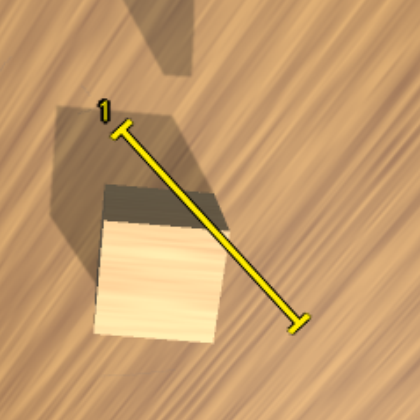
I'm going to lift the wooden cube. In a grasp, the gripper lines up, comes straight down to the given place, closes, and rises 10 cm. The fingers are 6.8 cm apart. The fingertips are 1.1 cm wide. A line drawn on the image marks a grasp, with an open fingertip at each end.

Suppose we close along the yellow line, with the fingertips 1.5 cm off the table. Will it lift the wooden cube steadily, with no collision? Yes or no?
No
